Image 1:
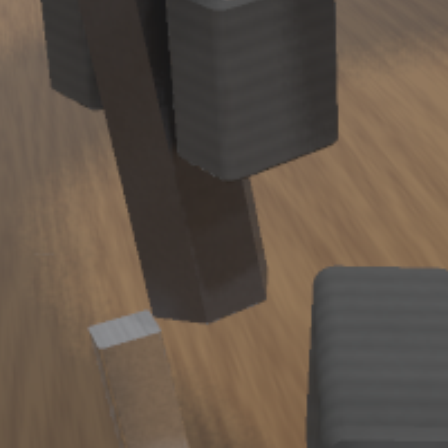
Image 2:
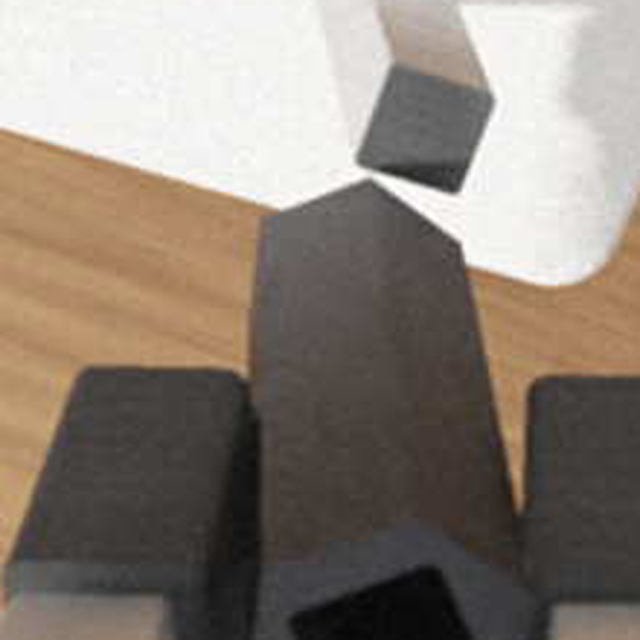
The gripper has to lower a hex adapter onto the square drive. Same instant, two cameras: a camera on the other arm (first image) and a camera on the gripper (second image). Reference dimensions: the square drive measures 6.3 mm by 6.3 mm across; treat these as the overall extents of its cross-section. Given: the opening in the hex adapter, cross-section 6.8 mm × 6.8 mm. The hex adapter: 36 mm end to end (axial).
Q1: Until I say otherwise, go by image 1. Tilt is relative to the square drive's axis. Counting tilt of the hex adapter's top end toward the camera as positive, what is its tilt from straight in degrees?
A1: 3°

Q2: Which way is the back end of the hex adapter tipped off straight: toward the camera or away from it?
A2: The back end is tipped toward the camera.

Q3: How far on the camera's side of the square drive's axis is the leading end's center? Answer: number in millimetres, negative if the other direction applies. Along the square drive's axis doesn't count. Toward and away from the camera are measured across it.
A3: -0.2

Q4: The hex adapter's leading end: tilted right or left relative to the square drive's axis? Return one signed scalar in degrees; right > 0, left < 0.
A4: 0
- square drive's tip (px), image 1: [124, 329]
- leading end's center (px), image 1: [211, 295]
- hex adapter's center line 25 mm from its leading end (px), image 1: [159, 54]
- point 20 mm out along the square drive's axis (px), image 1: [75, 137]
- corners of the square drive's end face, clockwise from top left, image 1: [87, 327], [148, 309], [161, 331], [99, 349]
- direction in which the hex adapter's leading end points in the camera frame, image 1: [0.18, 0.86, 0.48]
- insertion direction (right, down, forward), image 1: [0.20, 0.88, 0.43]
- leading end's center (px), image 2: [354, 280]
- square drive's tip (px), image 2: [425, 131]
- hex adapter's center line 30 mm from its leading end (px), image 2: [382, 573]
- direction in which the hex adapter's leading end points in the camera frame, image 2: [-0.12, -0.52, 0.84]
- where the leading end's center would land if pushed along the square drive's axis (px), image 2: [352, 270]
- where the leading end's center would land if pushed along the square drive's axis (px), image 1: [214, 307]
